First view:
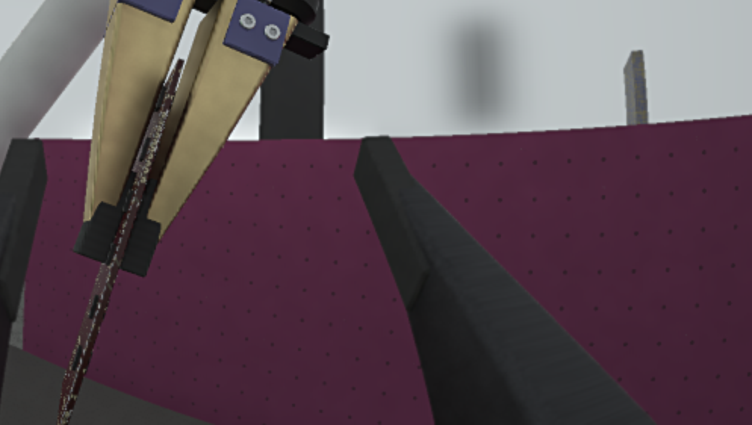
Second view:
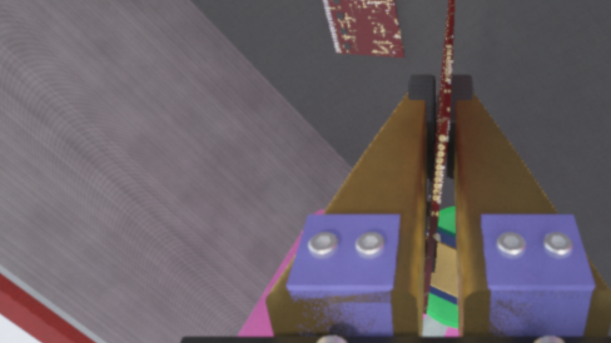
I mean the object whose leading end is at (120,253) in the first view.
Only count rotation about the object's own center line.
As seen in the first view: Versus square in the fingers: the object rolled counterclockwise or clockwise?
counterclockwise

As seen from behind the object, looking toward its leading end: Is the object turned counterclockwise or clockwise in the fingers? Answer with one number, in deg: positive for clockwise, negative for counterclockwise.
2
